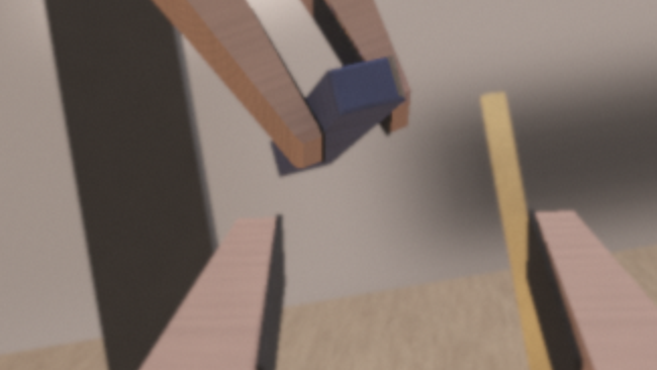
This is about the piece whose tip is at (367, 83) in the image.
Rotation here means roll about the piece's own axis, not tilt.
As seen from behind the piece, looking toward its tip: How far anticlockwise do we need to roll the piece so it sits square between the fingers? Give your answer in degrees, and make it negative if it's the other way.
-8
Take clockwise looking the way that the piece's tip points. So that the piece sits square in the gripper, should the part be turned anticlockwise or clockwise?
clockwise
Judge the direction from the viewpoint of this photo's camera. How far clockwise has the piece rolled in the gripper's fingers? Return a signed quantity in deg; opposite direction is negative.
8
